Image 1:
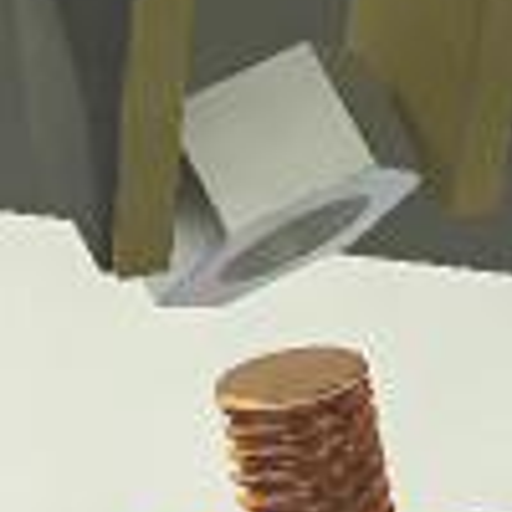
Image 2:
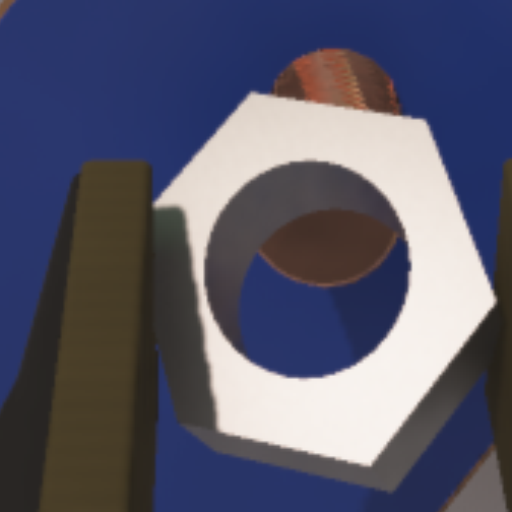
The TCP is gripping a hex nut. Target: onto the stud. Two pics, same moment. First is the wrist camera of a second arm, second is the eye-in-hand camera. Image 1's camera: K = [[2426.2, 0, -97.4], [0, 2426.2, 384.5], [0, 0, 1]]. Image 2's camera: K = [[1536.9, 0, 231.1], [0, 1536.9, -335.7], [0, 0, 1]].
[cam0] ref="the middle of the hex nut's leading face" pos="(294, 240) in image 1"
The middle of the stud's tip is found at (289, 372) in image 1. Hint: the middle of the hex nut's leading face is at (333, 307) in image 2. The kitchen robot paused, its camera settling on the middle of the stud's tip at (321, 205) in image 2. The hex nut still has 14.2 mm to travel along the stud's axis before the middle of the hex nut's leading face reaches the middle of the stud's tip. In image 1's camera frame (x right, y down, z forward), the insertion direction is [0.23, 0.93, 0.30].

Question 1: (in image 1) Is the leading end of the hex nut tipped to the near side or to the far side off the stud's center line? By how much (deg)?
near side, 29°

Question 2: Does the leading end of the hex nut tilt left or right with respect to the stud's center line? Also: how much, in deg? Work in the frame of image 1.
right, 17°

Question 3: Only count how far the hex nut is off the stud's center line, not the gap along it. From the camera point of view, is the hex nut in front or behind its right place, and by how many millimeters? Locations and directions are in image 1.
In front, 3 mm

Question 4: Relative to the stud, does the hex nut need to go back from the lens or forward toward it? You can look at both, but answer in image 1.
Back from the lens, 3 mm.
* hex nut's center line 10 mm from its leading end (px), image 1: (246, 152)
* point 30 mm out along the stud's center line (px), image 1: (232, 81)
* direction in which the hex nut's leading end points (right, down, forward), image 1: [0.43, 0.87, -0.24]
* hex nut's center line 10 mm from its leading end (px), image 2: (313, 277)
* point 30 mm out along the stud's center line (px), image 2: (303, 329)
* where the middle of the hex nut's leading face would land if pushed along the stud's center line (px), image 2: (338, 250)
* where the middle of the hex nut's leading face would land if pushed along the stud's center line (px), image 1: (320, 377)
